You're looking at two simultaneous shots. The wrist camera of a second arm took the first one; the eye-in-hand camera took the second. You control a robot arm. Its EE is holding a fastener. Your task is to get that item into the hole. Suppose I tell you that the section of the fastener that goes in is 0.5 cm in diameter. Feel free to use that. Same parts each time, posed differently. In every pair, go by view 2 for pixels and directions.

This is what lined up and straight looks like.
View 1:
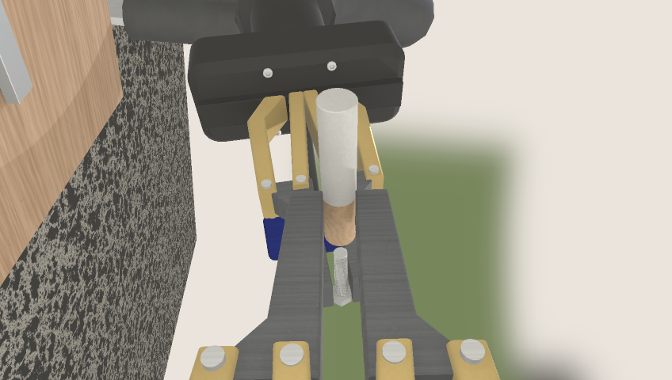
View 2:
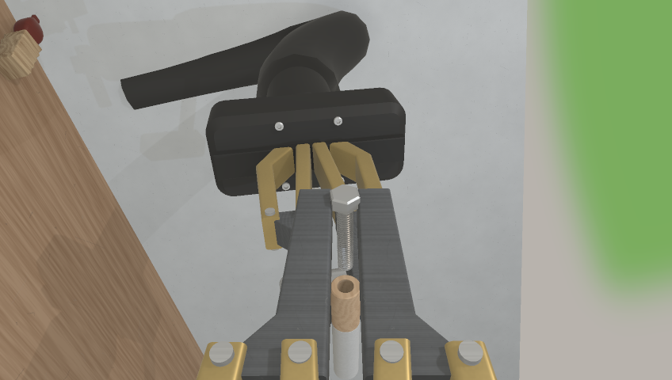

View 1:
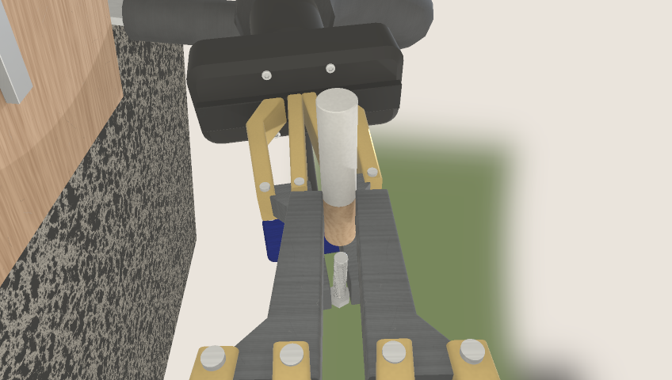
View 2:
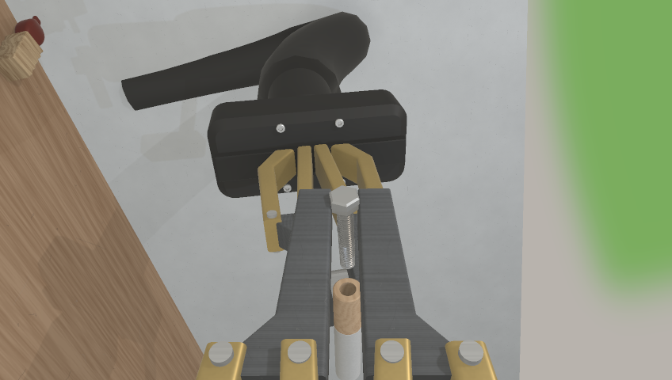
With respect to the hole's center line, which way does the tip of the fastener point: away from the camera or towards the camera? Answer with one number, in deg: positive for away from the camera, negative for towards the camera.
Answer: +3

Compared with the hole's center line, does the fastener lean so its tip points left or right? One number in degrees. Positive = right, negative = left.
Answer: +2

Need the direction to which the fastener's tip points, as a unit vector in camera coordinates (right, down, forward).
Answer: [0.04, 0.74, 0.67]

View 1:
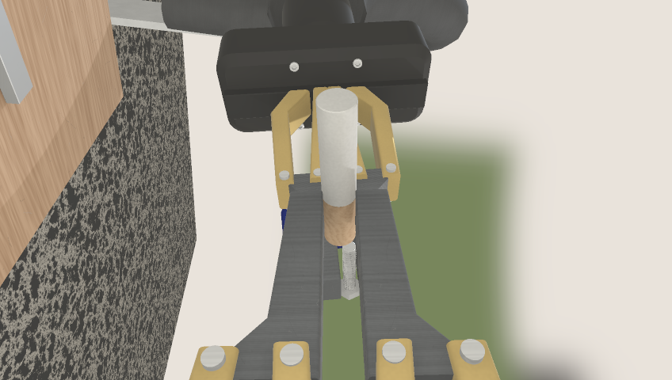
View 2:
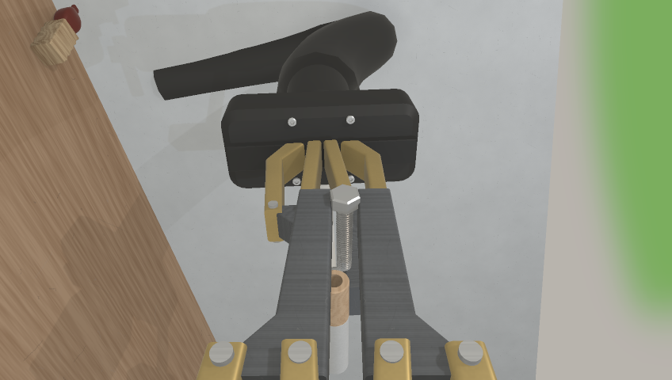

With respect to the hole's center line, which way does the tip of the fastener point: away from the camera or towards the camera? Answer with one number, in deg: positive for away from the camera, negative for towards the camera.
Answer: 0

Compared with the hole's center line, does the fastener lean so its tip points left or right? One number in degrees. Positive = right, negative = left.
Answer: -1

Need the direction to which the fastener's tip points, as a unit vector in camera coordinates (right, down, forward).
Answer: [-0.01, 0.77, 0.63]

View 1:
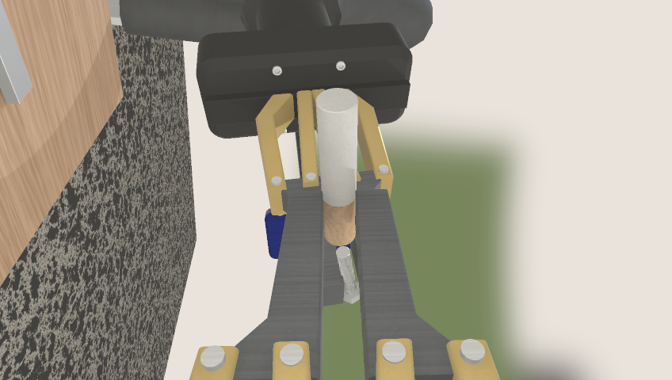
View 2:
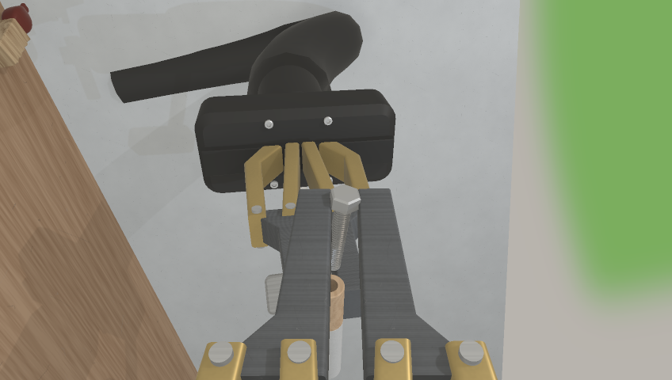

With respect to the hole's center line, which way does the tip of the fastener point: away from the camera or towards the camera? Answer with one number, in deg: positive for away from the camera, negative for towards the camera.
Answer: 0

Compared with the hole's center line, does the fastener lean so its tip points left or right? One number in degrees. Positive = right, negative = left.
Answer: -6

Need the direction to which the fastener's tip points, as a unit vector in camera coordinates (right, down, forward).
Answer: [-0.13, 0.77, 0.63]

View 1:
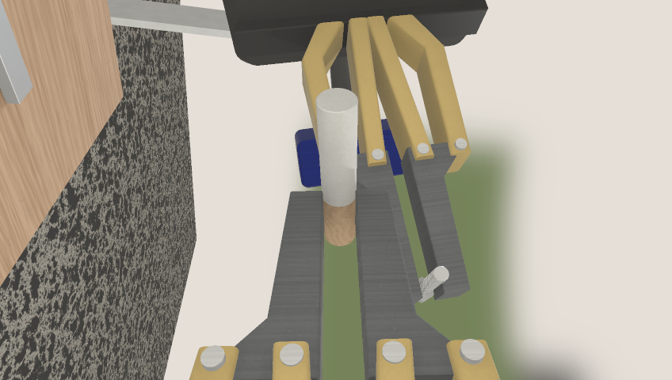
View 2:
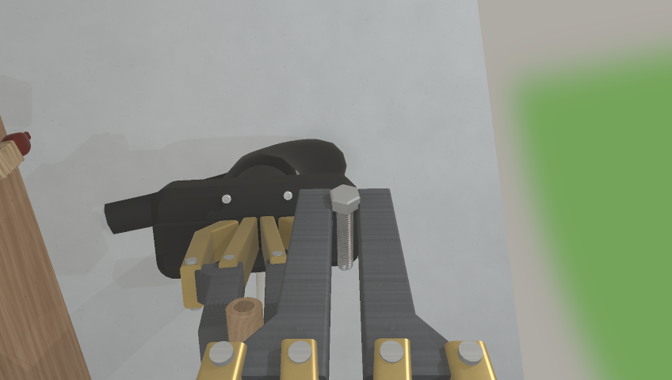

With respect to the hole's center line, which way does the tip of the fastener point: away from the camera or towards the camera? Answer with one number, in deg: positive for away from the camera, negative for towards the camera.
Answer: +20

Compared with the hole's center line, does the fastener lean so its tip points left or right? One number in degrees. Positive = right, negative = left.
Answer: +3

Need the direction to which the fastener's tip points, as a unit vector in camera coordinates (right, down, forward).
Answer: [0.01, 0.77, 0.64]

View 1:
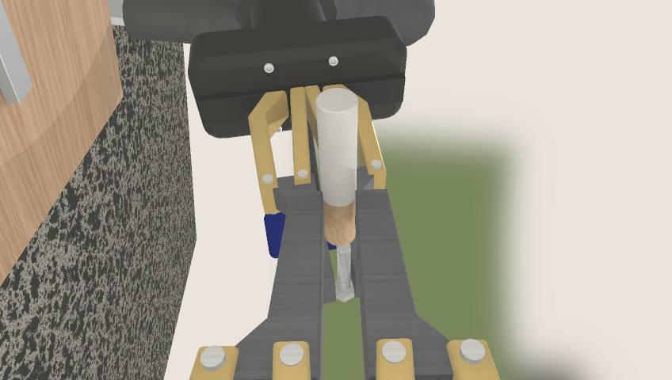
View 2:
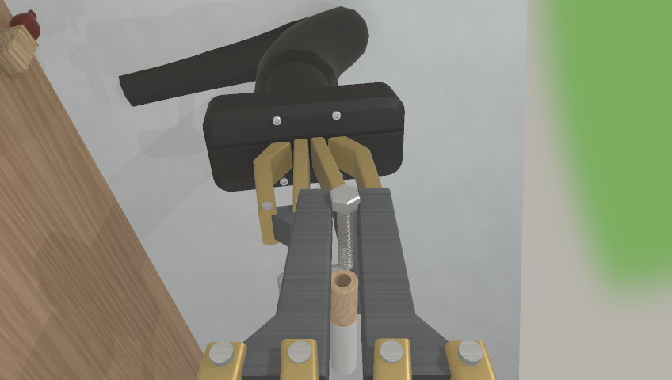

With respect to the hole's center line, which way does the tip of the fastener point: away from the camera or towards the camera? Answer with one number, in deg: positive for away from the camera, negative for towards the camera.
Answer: 0

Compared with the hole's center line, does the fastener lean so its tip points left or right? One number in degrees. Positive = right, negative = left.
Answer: 0

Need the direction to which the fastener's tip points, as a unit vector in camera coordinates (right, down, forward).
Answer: [0.02, 0.77, 0.64]
